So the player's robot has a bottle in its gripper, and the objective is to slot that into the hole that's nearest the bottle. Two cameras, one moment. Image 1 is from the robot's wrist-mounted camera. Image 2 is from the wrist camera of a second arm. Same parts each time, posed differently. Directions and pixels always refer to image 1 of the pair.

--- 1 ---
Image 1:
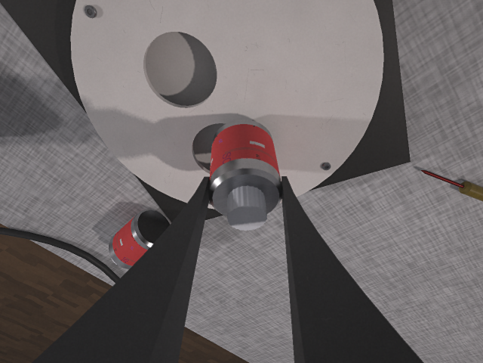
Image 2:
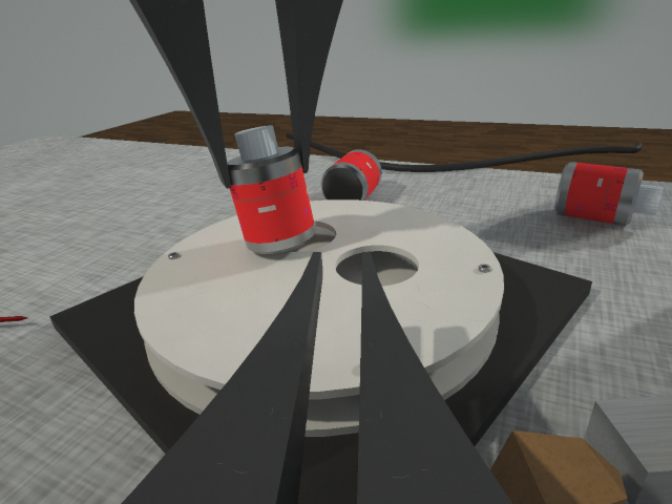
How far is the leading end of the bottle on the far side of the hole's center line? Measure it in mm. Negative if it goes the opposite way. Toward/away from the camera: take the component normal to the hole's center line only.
-9.9
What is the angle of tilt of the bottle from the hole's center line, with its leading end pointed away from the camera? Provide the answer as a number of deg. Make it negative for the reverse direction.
-6.4
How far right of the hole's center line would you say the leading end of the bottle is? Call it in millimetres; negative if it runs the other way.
+11.0
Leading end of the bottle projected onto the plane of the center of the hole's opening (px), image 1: (242, 141)

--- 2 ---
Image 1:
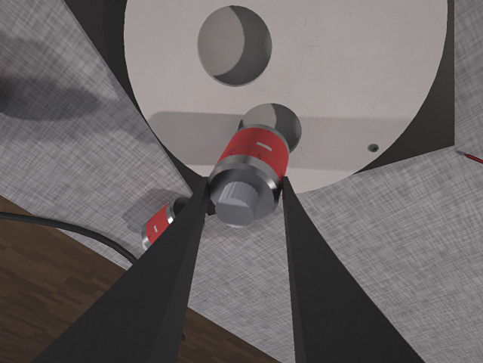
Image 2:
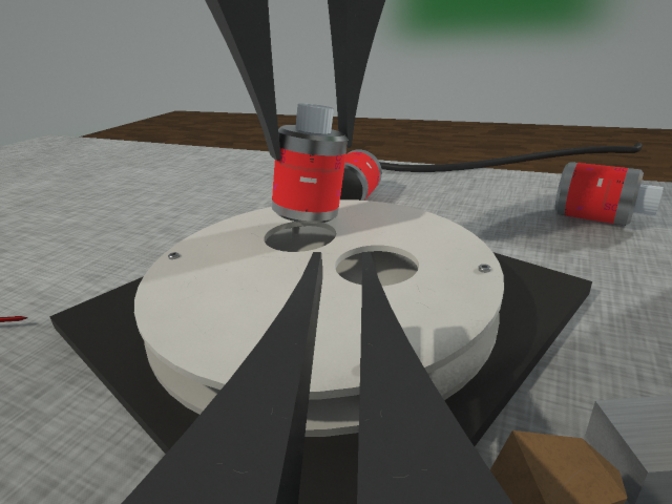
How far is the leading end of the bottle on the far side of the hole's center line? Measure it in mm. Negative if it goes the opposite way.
+6.1
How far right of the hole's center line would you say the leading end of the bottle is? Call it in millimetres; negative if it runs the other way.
-6.1
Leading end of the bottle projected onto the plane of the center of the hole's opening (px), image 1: (259, 142)
